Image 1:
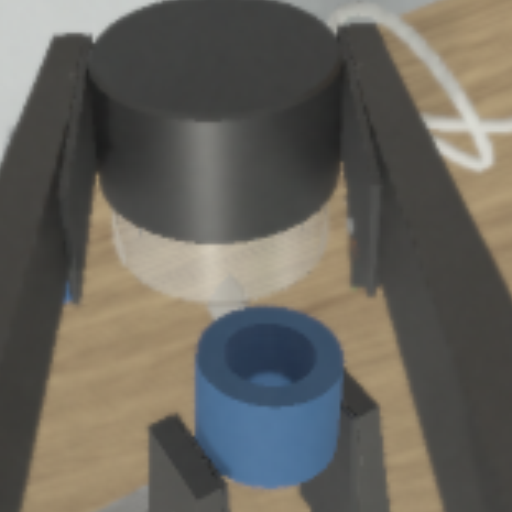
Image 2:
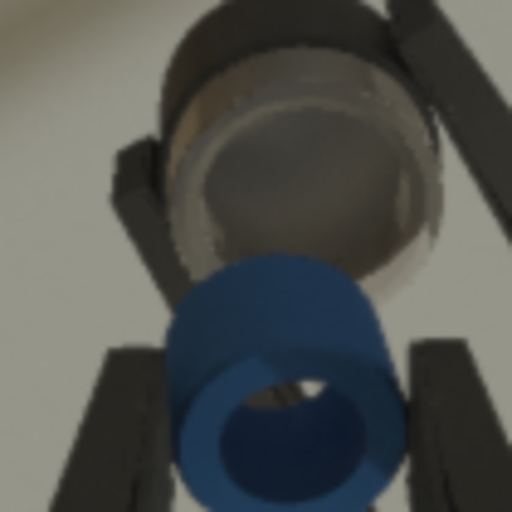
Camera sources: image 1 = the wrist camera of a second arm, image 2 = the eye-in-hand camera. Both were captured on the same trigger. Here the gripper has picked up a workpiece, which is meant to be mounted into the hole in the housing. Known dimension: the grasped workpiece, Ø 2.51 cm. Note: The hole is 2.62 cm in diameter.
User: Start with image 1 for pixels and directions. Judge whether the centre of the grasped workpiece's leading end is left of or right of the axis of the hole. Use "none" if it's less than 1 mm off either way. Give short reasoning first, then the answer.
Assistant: Leading end at [269, 353], hole at [220, 232]
Gap along the axis ≈ 24.2 mm
Pushed straight in, it lands at [269, 240]
Its miss has a component of 47.8 px right
Scale that way ≈ 6.27 px/mm
Offset = 47.8 / 6.27 = 7.6 mm
Final answer: Right
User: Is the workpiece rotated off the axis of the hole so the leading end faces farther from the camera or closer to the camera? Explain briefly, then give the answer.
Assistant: Leading end at [269, 353]
10 mm back along its center line: [267, 398]
If it were straight, that would be at [270, 396]
The difference has a component of 2.2 px closer to the camera
At about 4.34 px/mm, that's 2.2 / 4.34 = 0.5 mm
Its rear end leans asin(0.5 / 10) = 3° that way, so its leading end points farther from the camera
Final answer: Farther
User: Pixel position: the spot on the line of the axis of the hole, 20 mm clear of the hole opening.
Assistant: [224, 325]
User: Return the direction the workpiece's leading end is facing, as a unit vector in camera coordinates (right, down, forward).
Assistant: [0.01, -0.89, -0.46]
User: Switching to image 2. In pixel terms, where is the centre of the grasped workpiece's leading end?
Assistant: [273, 351]
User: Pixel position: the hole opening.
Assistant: [306, 211]
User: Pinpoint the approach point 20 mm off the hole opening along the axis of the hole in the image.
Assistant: [317, 286]
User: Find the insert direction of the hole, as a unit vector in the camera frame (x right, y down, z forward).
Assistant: [-0.05, -0.52, 0.85]
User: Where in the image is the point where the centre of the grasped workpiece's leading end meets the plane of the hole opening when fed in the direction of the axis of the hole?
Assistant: [264, 255]
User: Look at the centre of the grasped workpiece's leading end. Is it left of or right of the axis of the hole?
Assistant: Left
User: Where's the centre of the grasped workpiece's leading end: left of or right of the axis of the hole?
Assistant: Left
